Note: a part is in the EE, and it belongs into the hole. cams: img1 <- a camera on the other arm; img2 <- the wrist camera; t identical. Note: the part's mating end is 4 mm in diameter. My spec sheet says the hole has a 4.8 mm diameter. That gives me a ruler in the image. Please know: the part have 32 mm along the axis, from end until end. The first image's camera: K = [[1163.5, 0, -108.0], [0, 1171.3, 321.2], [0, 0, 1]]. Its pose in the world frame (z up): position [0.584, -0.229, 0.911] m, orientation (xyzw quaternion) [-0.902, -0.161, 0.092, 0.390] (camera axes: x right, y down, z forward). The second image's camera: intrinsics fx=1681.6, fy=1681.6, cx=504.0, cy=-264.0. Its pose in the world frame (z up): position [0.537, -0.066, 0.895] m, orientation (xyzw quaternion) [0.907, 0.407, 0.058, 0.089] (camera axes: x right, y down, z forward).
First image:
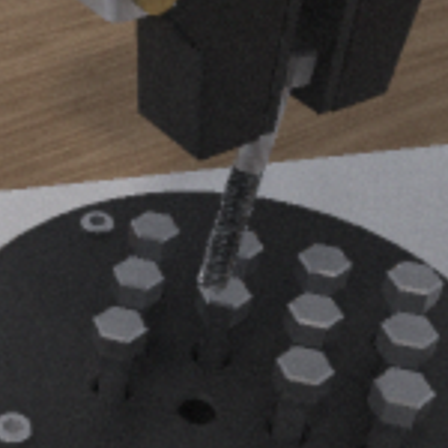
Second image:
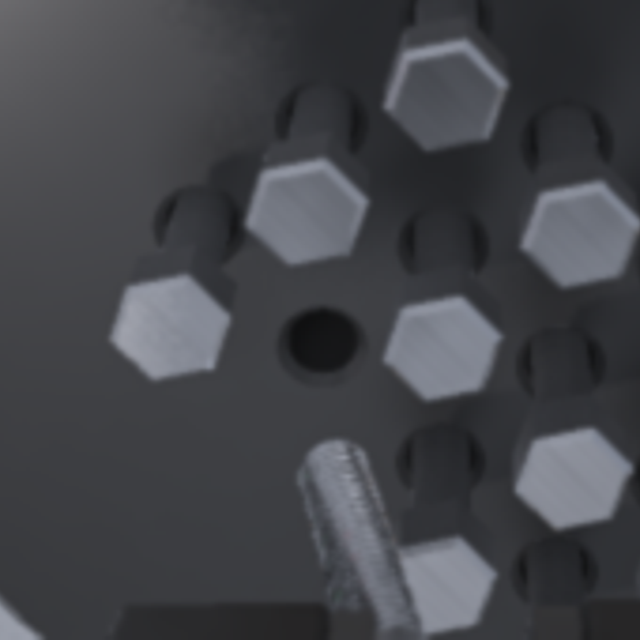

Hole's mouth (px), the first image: [197, 408]
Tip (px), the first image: [211, 285]
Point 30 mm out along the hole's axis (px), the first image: [232, 234]
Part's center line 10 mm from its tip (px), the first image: [233, 215]
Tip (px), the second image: [333, 471]
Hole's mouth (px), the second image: [322, 347]
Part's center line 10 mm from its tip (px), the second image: [365, 579]
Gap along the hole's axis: 0.018 m
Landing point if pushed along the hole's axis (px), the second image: [351, 295]
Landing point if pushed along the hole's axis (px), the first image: [192, 385]
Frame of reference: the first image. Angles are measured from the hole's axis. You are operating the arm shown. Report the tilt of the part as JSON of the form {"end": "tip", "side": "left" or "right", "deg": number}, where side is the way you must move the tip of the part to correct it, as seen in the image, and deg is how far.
{"end": "tip", "side": "right", "deg": 6}
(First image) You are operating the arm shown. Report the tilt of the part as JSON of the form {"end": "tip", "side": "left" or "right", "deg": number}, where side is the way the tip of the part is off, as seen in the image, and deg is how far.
{"end": "tip", "side": "left", "deg": 6}
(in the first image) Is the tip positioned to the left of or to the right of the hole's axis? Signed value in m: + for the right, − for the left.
-0.001
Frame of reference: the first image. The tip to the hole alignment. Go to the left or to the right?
Right
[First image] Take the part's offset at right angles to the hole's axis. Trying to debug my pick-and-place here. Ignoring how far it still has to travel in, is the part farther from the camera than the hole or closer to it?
Farther
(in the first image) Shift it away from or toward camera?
Toward
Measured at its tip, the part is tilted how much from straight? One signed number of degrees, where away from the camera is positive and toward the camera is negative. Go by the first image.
-13°
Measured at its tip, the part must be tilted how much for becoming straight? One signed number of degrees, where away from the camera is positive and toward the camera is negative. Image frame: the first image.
+13°
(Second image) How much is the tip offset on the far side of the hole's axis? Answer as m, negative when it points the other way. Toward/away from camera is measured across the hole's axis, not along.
-0.004
